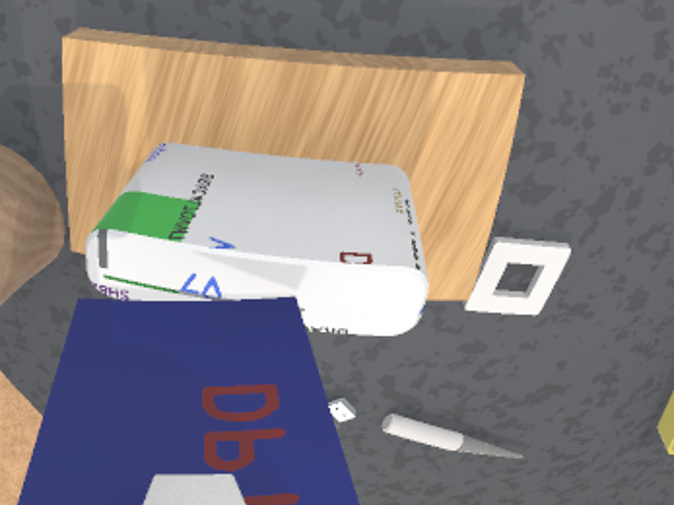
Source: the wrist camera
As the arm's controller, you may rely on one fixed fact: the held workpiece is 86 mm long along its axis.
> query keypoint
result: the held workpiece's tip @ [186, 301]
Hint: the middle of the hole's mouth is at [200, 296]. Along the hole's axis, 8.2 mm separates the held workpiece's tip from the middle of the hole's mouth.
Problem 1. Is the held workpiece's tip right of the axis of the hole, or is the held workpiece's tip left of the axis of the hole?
Left

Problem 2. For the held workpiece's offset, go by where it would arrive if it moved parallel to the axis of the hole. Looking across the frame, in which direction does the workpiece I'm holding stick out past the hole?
To the left.

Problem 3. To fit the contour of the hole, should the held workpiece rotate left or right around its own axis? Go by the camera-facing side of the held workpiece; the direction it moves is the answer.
Right

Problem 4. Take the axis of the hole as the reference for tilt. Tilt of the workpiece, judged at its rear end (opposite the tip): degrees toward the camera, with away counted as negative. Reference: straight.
9°

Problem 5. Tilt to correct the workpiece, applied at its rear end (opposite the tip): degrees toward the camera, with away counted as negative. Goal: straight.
-9°

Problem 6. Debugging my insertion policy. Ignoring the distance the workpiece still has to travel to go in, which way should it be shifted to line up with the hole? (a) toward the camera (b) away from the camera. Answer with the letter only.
b

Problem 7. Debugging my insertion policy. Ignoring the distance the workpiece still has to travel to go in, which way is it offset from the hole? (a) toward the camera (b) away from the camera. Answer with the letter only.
a

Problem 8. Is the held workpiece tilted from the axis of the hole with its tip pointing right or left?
Left

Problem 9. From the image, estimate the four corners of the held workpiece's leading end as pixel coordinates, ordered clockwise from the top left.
[83, 297], [290, 296], [290, 299], [84, 300]

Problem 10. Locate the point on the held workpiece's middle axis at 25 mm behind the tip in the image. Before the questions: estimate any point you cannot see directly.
[187, 366]

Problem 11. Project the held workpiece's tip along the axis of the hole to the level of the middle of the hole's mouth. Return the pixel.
[194, 282]

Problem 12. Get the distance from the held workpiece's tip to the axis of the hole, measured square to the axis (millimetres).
4.7 mm
